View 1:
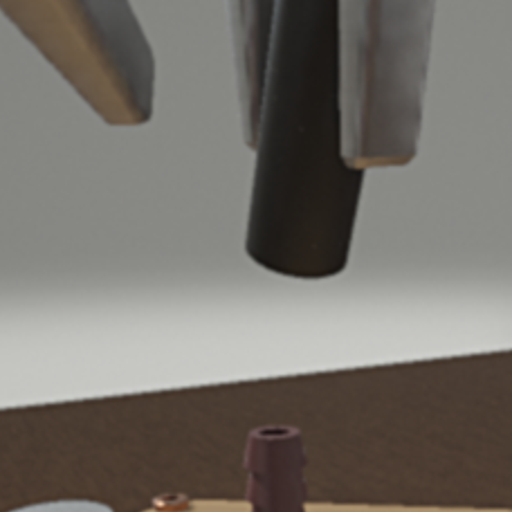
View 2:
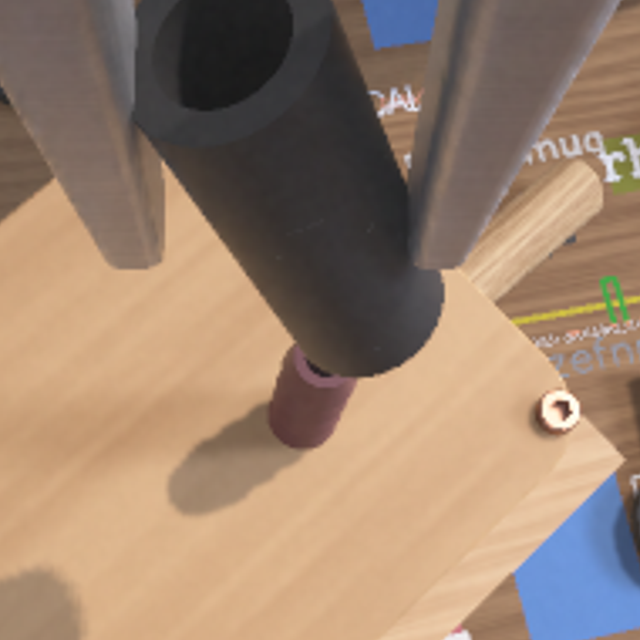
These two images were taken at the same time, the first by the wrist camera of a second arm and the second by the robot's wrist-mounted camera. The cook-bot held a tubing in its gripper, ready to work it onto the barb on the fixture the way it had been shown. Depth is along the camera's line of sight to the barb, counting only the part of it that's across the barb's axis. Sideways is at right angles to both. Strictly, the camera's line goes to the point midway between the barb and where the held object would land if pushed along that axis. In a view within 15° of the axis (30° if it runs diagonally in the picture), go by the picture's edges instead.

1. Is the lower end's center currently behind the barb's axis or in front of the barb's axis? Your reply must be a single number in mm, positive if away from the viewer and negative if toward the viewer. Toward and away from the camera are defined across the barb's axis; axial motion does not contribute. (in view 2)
-5
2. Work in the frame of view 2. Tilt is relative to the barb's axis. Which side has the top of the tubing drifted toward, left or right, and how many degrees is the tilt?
Left, 24°
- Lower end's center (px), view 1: (296, 254)
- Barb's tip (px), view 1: (274, 432)
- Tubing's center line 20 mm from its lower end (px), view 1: (316, 127)
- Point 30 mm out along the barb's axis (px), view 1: (265, 236)
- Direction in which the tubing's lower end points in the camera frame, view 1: [-0.22, 0.80, 0.56]
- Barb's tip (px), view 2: (325, 357)
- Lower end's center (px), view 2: (366, 304)
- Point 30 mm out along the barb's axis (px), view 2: (371, 241)
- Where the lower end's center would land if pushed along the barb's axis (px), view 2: (326, 398)
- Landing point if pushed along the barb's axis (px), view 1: (302, 426)
